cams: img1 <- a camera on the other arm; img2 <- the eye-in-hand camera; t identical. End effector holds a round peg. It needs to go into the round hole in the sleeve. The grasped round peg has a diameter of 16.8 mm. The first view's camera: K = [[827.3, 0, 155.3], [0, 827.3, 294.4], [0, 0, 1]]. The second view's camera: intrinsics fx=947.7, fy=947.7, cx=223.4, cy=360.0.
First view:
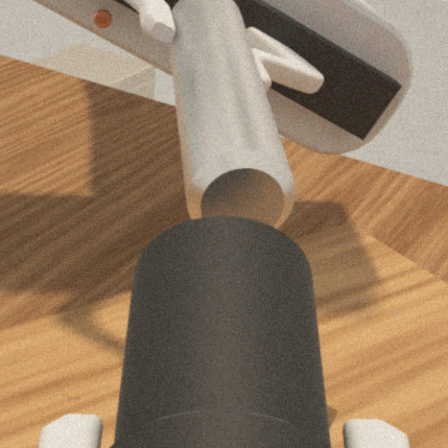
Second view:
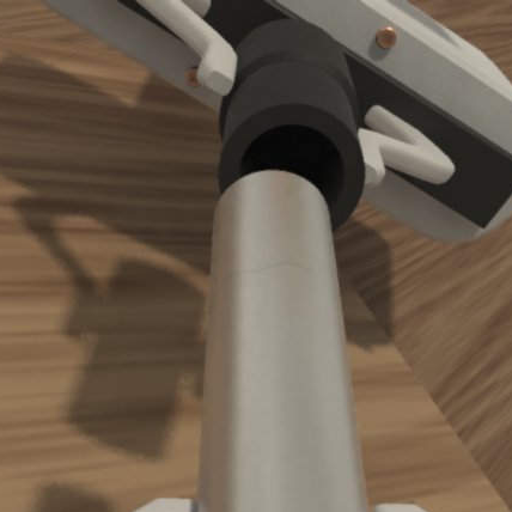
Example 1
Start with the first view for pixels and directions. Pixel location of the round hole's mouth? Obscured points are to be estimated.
(222, 285)
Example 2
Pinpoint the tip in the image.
(242, 205)
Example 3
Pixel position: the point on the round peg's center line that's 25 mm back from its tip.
(226, 129)
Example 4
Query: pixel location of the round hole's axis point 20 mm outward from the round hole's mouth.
(222, 194)
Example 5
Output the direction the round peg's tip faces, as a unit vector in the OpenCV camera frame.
[0.03, 0.62, -0.79]
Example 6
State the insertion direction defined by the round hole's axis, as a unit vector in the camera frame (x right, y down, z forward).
[-0.06, 0.70, -0.71]
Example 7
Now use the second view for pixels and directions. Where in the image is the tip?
(271, 216)
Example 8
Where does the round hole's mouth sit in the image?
(291, 177)
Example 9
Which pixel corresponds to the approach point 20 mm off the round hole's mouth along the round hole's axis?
(293, 222)
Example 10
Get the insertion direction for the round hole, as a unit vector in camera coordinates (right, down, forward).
[0.05, -0.50, 0.87]
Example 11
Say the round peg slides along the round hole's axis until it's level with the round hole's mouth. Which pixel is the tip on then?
(271, 173)
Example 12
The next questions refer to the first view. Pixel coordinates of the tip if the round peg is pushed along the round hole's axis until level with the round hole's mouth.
(244, 292)
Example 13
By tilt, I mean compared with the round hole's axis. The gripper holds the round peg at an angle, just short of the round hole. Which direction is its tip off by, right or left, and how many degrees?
Right, 6 degrees
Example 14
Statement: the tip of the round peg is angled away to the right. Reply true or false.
true
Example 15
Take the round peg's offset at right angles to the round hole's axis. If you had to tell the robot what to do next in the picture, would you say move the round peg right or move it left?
I'd say move it left.
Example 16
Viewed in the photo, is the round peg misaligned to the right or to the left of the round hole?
Right
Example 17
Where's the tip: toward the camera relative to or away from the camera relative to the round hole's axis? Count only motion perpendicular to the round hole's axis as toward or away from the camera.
Away
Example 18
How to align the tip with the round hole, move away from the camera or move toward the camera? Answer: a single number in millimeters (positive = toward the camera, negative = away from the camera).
1.3
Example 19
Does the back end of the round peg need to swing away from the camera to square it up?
No
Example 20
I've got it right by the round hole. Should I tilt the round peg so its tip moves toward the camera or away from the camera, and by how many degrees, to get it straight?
Tip away from the camera, 6°
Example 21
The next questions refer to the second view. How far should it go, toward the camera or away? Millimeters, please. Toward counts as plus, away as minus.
-0.6 mm
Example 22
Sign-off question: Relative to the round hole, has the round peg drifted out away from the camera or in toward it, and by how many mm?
In toward the camera, 0.6 mm
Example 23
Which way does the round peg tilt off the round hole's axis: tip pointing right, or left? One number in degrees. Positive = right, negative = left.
-1
